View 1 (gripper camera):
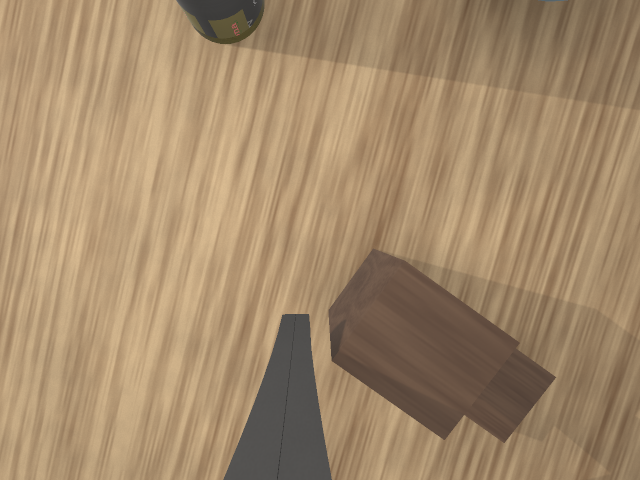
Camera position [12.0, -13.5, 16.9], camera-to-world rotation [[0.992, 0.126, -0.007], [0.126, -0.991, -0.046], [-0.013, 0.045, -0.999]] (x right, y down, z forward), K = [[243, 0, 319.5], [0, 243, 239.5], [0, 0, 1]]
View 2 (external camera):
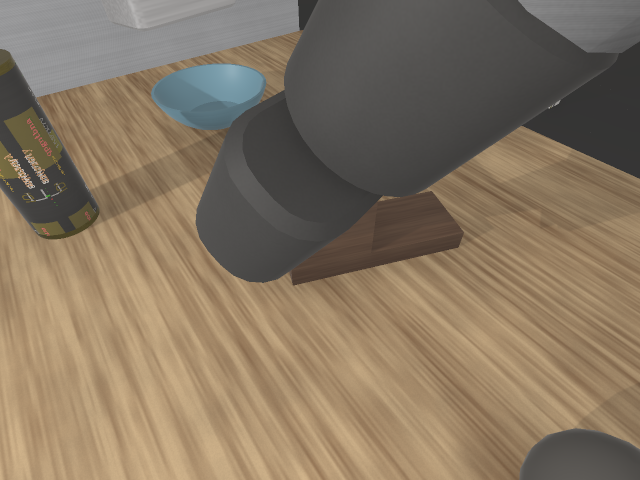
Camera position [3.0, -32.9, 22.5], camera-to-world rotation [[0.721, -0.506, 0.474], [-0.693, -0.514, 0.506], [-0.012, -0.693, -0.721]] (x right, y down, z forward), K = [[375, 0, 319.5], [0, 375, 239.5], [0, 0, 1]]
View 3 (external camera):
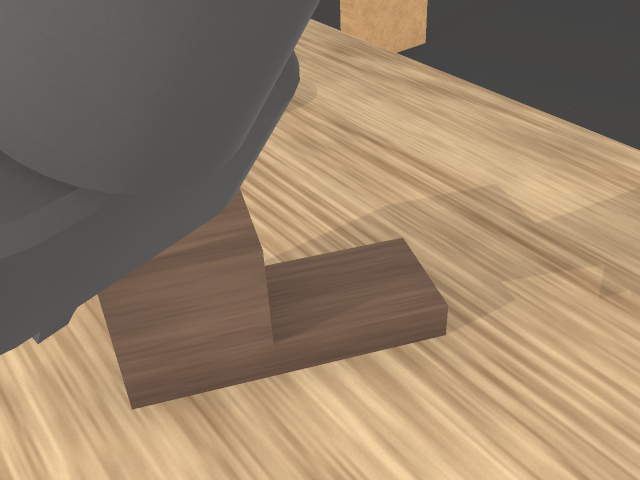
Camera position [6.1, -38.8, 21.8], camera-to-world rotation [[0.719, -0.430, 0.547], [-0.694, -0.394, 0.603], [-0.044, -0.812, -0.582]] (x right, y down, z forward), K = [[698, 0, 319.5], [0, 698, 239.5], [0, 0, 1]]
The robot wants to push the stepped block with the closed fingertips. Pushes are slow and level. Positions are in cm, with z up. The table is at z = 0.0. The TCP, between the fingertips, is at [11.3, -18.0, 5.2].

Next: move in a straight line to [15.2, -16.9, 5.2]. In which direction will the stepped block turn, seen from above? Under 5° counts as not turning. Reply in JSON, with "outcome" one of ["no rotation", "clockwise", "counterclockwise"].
{"outcome": "clockwise"}

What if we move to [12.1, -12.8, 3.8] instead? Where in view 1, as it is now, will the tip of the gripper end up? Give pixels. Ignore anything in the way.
[325, 216]

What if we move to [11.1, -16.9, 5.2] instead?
[296, 297]
